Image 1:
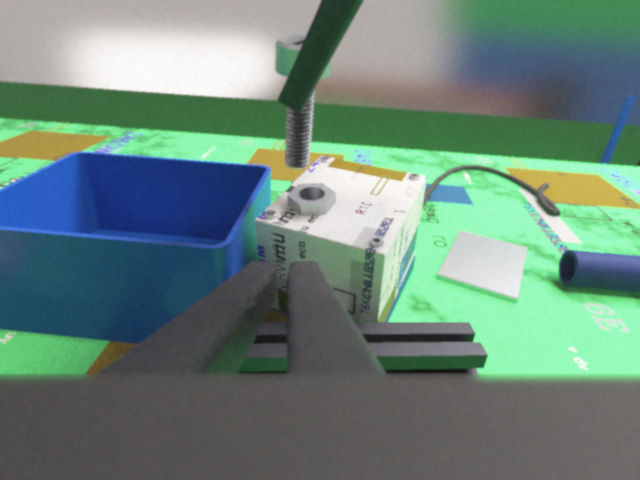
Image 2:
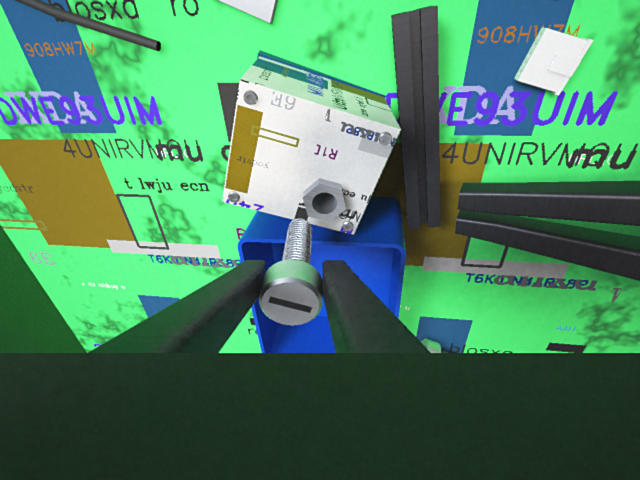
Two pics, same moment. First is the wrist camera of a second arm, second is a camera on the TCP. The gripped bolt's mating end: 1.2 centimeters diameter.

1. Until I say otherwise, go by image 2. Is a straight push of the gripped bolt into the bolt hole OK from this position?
Not yet. Swing the gripped bolt's rear end 5.3° to the far side, pivoting on its tip. Move the gripped bolt 11.4 mm right and 9.4 mm to the near side. Then slide it straight in.
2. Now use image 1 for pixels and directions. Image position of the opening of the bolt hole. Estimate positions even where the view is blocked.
(311, 193)
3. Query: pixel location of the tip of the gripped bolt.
(296, 163)
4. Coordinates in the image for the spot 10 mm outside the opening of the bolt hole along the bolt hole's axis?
(311, 174)
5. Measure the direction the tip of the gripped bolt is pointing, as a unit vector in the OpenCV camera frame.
[-0.08, 0.80, 0.59]
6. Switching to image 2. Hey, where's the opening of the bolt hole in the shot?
(324, 203)
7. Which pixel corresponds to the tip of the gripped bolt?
(300, 228)
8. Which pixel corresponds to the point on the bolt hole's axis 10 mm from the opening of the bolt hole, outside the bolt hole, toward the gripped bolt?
(324, 214)
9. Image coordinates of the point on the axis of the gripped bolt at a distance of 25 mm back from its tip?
(296, 257)
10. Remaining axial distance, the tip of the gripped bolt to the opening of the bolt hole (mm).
9.0 mm
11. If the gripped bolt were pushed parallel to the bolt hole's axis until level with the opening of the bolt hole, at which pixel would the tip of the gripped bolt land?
(301, 218)
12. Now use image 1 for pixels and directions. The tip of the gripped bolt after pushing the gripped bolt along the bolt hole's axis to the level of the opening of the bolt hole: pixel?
(297, 180)
